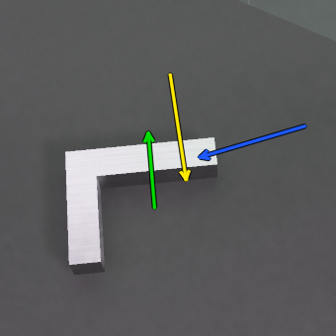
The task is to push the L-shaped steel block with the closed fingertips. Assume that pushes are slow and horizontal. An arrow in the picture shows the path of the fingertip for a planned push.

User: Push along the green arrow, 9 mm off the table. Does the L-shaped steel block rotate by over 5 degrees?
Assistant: Yes
